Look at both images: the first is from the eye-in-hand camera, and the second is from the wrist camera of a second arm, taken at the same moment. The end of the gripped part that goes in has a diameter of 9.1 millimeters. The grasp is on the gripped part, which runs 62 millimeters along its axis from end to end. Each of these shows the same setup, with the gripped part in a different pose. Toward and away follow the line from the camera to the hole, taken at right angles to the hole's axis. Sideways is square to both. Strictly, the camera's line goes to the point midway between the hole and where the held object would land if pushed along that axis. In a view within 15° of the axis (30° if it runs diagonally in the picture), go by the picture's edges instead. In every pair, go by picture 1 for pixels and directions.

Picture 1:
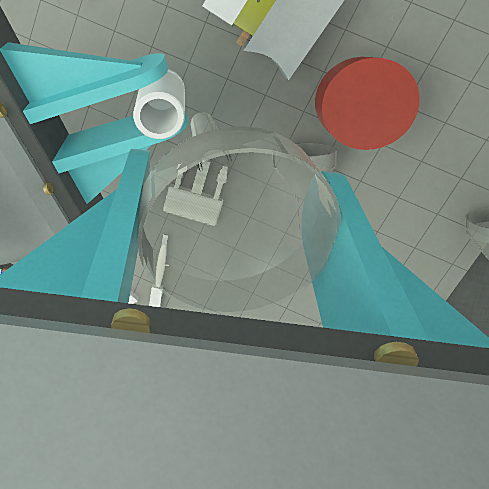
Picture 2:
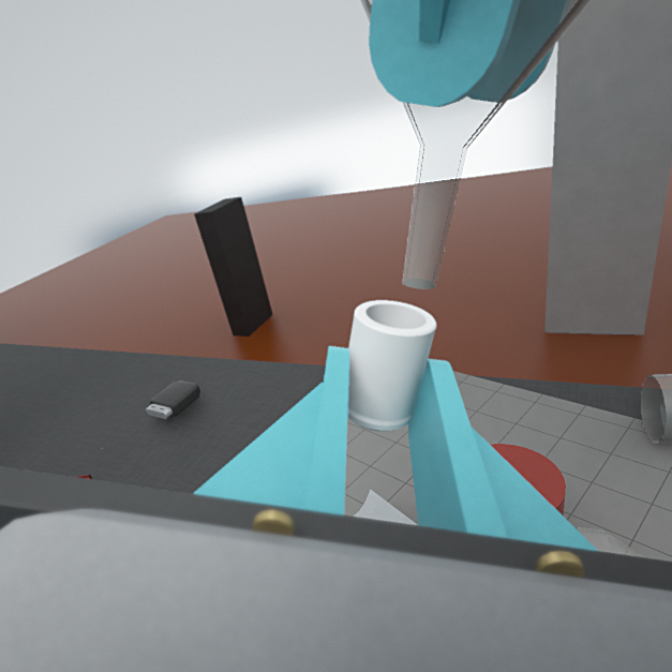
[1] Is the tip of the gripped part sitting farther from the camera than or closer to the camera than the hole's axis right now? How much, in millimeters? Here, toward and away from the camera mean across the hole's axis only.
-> 0.7 mm farther
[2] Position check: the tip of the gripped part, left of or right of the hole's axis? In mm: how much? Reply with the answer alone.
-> 13.8 mm right
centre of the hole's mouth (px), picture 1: (158, 116)
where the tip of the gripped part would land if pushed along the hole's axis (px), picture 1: (201, 119)
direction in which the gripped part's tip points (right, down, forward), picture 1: [-0.04, -0.49, 0.87]

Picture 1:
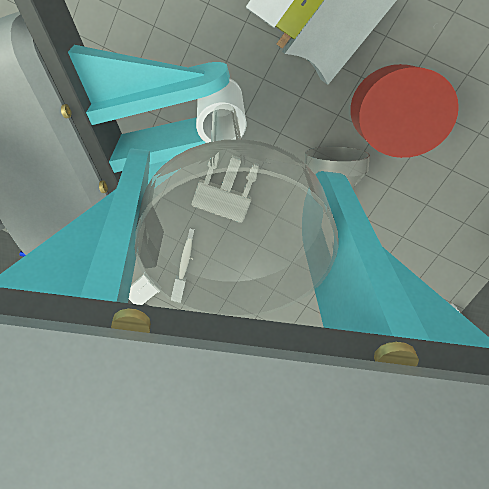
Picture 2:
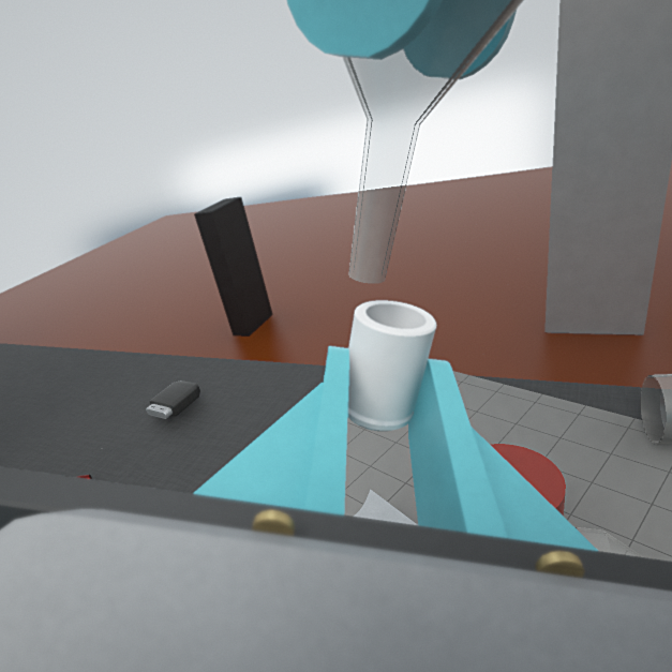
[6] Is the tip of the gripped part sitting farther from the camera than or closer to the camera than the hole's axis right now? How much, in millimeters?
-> 7.2 mm closer
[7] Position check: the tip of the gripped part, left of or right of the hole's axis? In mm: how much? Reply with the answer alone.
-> 1.2 mm right
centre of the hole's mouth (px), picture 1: (221, 125)
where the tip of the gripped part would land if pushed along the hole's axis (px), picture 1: (223, 105)
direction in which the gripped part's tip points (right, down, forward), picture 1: [0.08, -0.56, 0.82]

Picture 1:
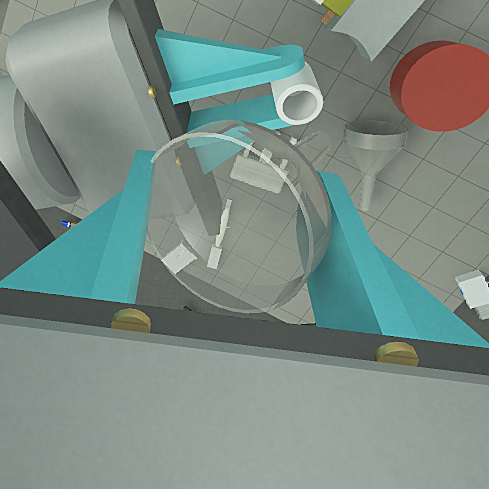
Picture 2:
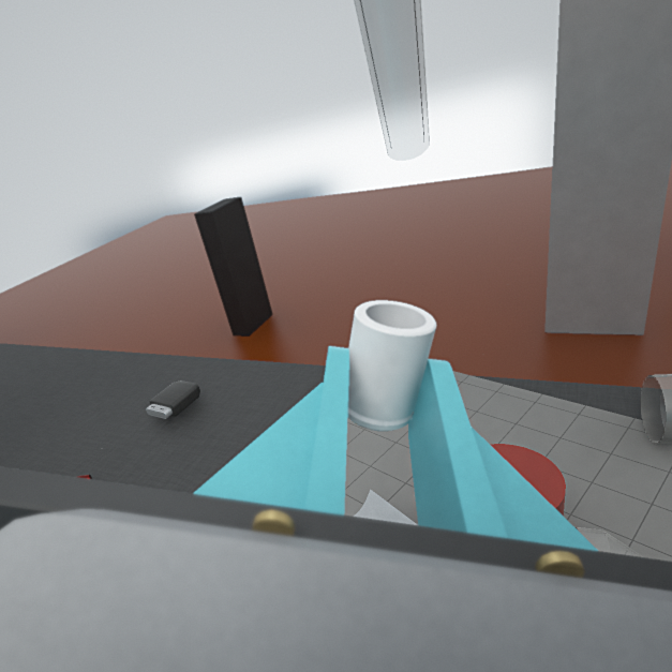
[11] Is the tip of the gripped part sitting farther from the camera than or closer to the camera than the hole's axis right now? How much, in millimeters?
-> 3.4 mm closer
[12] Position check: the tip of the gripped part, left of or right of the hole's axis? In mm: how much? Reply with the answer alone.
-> 2.4 mm right
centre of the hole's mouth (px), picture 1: (299, 105)
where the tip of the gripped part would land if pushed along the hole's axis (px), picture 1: (303, 95)
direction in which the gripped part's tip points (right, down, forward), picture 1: [0.59, -0.34, 0.73]

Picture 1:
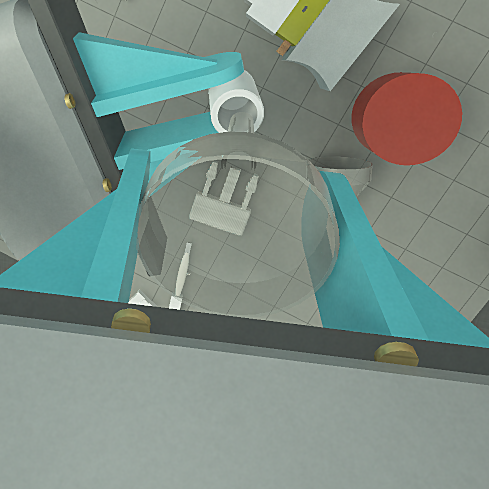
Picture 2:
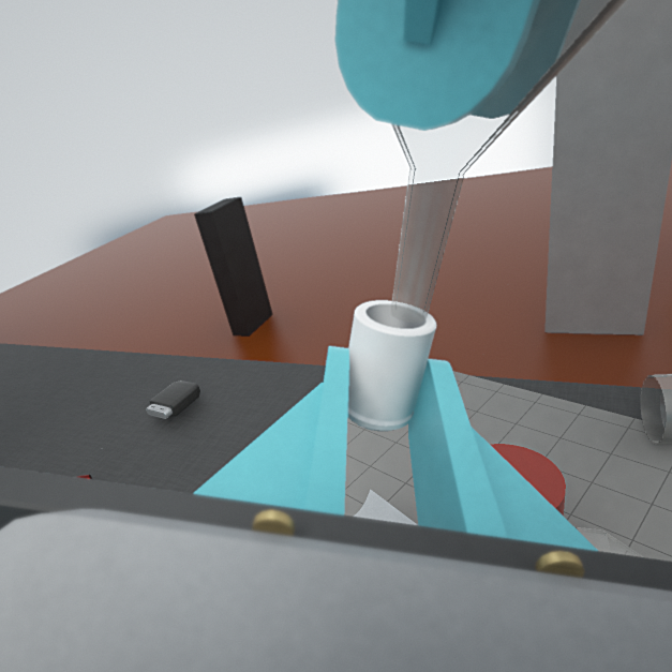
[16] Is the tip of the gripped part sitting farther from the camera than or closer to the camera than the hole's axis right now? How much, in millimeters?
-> 2.6 mm farther
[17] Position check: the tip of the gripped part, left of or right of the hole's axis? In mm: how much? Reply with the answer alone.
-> 0.7 mm right
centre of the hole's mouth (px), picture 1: (237, 115)
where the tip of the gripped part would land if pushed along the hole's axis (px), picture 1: (241, 122)
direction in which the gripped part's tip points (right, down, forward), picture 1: [0.18, -0.50, 0.85]

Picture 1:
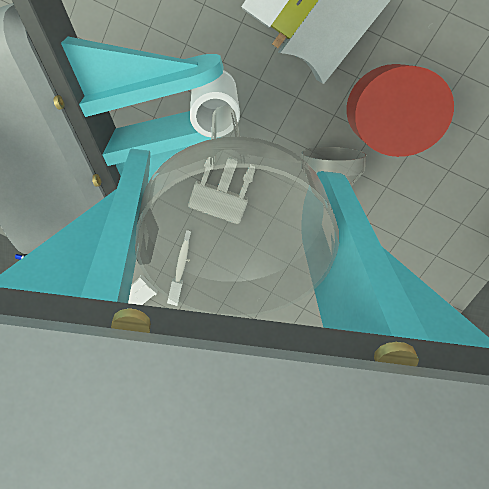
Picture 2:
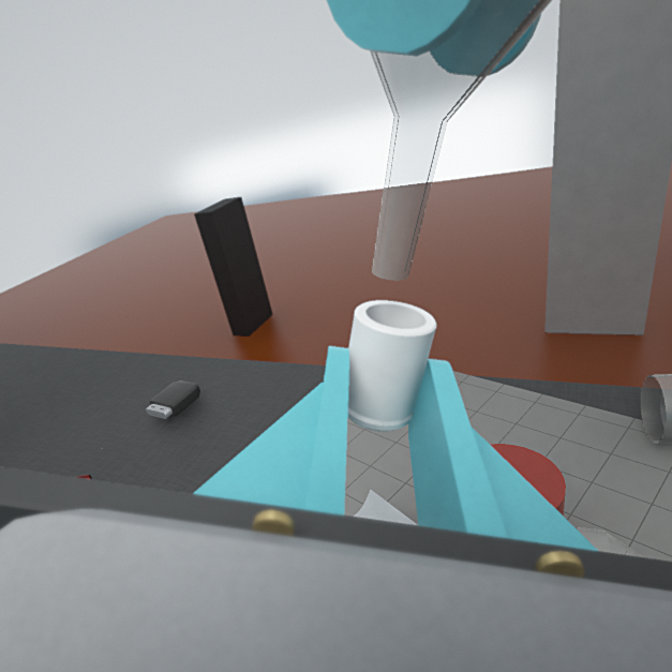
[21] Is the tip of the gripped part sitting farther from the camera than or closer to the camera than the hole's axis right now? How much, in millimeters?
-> 3.0 mm closer
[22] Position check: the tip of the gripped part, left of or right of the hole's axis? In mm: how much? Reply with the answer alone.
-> 2.9 mm right
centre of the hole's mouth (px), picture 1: (214, 116)
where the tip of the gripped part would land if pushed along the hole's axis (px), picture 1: (223, 107)
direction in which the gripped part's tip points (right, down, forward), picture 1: [0.08, -0.55, 0.83]
